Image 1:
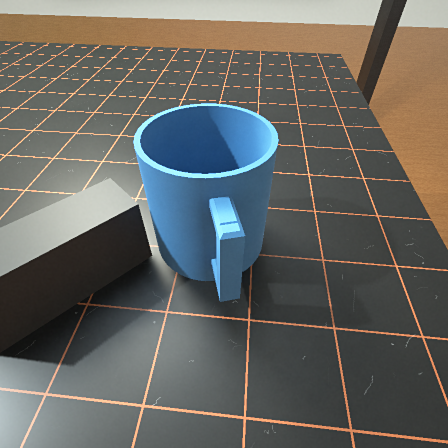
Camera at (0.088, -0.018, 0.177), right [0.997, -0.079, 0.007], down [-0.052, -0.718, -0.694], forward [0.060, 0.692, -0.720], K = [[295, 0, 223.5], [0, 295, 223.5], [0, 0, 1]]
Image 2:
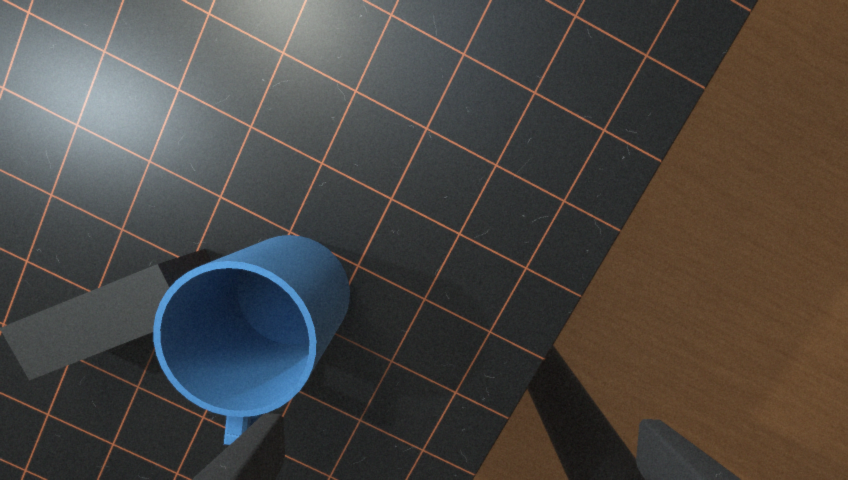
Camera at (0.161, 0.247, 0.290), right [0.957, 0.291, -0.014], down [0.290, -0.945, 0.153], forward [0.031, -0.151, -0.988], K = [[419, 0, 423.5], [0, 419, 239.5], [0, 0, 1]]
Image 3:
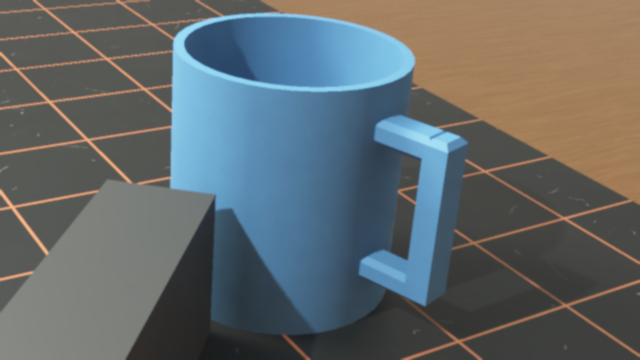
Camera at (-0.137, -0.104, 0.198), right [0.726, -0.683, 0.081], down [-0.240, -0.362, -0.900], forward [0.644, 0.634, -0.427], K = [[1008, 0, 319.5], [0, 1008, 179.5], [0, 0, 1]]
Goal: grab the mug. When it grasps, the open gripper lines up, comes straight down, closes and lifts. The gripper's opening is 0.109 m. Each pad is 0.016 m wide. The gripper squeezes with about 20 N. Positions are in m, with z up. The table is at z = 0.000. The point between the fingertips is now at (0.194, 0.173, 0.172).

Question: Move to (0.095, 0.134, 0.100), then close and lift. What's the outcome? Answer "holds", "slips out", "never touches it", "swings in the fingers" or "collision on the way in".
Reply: never touches it

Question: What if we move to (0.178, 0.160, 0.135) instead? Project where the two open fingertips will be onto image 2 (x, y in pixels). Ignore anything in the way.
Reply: (270, 397) and (542, 401)

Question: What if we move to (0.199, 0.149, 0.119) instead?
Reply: (323, 413) and (570, 417)

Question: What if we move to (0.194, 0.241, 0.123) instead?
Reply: (367, 213) and (640, 215)

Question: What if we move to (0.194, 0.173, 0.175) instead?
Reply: (279, 444) and (644, 450)

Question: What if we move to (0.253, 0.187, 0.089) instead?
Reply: (461, 344) and (678, 346)

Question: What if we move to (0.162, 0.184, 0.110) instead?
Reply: (268, 310) and (511, 313)
